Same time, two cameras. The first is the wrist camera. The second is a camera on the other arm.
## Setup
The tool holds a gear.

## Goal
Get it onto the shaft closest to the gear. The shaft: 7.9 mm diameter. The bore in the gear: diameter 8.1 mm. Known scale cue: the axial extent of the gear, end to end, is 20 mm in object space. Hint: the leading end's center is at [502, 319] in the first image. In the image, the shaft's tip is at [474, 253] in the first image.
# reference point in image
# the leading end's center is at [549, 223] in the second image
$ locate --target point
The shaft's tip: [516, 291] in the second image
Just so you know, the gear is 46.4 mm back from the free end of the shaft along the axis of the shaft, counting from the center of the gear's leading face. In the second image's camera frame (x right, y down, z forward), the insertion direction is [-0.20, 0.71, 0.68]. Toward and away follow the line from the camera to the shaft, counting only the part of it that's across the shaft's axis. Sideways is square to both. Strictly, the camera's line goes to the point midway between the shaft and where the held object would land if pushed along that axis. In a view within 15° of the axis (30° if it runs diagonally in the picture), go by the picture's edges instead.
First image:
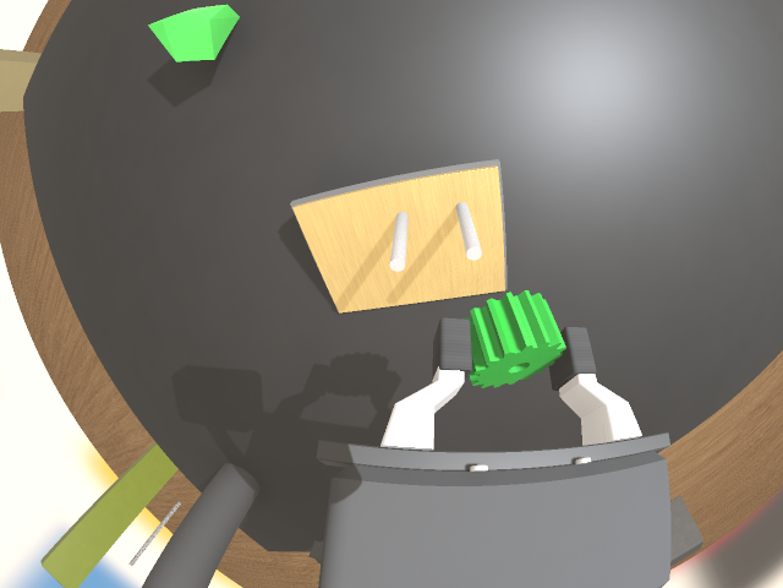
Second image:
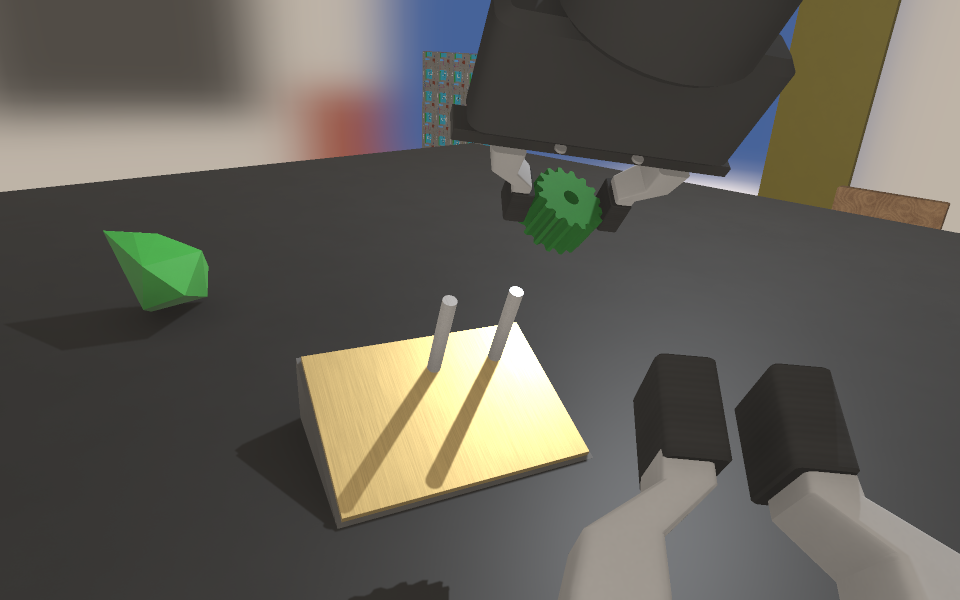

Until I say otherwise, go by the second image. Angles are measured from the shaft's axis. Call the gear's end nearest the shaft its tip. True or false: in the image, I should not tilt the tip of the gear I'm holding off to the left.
True
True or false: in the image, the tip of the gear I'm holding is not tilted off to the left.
False
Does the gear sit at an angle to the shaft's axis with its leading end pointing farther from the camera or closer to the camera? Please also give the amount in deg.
Farther, 7 degrees
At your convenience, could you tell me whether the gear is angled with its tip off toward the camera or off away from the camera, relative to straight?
Away
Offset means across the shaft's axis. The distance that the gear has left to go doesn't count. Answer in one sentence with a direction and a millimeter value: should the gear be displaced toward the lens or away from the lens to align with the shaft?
It should be displaced 3 mm toward the lens.
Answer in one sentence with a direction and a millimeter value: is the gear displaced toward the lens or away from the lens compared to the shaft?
It is displaced 3 mm away from the lens.
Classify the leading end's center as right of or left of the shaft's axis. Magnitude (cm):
Right, 0.4 cm
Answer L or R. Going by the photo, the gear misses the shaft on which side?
R
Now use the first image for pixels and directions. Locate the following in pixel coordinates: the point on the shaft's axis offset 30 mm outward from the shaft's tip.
[483, 292]
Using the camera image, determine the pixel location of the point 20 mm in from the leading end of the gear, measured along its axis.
[519, 367]
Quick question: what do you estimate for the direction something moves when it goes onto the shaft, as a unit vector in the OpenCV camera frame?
[0.07, -0.64, 0.76]
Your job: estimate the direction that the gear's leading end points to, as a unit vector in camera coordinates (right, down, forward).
[-0.13, -0.79, 0.59]
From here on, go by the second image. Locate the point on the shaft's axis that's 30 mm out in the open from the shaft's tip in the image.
[531, 249]
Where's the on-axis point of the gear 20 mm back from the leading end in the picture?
[570, 197]
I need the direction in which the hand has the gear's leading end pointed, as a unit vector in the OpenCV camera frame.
[-0.42, 0.50, 0.75]
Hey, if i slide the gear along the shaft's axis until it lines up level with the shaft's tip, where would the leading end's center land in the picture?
[525, 291]
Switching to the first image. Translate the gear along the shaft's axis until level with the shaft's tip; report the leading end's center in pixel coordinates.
[484, 253]
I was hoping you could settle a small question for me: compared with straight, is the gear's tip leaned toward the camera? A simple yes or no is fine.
Yes
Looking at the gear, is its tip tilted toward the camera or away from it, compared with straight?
toward
